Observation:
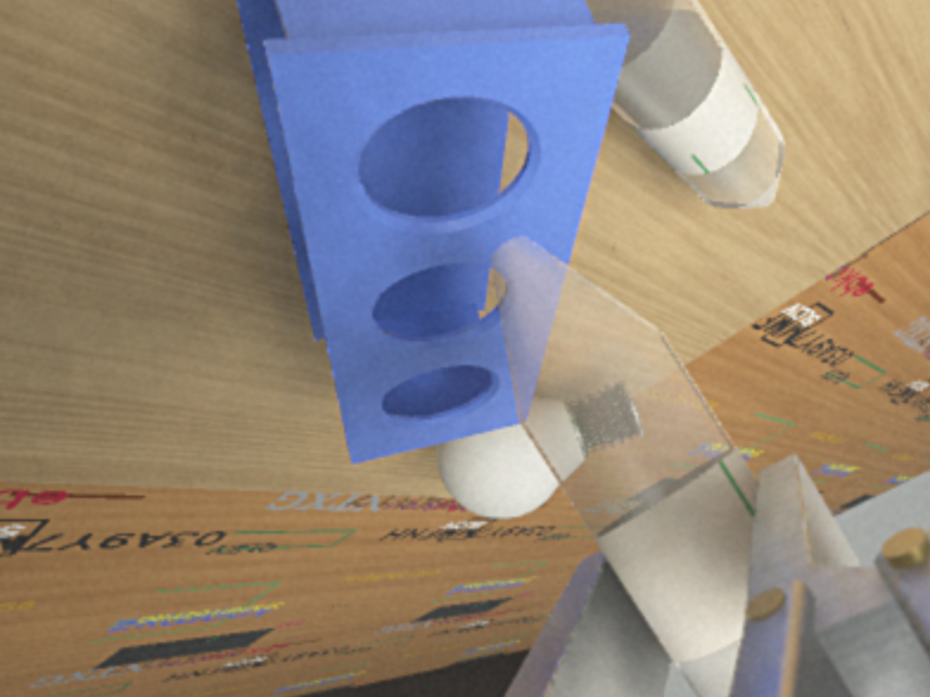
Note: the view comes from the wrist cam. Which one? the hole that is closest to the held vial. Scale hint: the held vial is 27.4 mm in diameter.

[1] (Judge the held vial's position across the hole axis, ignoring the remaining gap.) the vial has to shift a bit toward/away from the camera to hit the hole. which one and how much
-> away, 4 mm
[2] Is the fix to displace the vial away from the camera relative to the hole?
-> Yes
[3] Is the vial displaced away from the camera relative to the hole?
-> No
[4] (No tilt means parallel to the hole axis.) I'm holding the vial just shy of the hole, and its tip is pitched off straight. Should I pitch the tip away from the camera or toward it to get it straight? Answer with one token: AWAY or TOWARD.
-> AWAY
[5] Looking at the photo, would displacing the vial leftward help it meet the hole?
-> Yes
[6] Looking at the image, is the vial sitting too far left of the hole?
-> No
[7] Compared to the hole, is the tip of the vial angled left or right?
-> Left.
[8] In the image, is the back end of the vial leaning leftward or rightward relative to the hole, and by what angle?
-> Rightward, 12°
